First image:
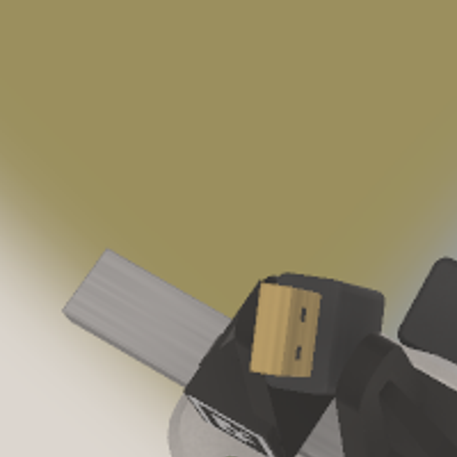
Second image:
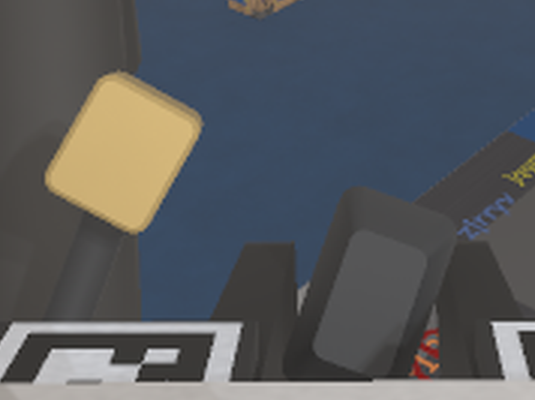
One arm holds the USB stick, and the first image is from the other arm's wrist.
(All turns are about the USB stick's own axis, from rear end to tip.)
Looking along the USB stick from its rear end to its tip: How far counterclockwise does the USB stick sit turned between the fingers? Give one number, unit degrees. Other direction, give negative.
-20

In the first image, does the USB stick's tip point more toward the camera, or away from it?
Toward

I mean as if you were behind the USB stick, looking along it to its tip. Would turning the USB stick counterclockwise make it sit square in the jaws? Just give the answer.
Yes

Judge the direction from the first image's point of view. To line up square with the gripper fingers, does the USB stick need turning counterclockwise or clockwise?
Clockwise
